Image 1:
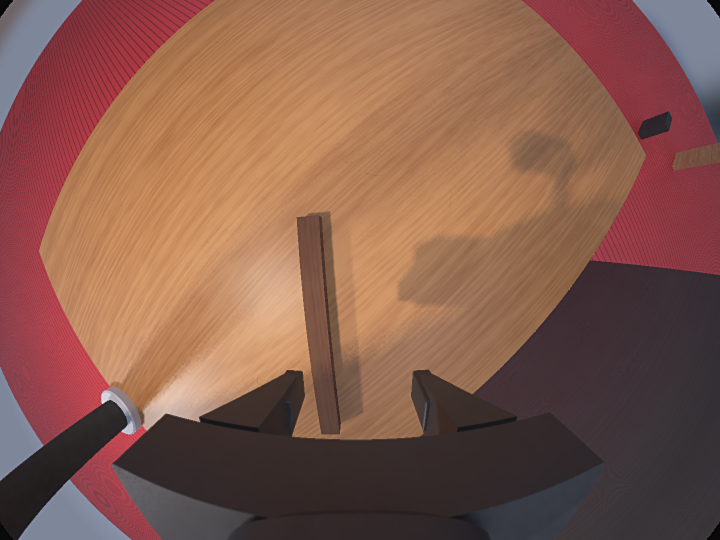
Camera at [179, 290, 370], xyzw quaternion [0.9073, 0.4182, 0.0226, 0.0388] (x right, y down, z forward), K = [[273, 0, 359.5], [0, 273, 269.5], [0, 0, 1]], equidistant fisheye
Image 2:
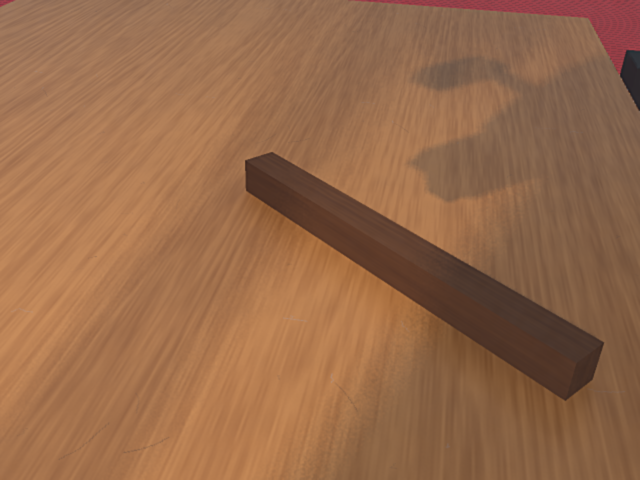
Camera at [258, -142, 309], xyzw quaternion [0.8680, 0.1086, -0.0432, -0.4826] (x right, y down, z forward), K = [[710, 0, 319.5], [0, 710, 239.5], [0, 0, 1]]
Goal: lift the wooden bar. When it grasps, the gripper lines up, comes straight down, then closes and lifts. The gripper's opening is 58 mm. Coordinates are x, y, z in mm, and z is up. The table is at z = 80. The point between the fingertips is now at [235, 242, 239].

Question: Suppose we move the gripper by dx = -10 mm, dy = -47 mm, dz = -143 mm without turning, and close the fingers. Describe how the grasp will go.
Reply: It's held firmly, and lifts cleanly.

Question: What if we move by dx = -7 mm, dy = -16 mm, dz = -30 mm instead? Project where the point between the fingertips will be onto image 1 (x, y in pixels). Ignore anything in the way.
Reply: [331, 369]

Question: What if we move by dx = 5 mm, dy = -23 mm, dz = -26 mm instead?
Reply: [335, 391]
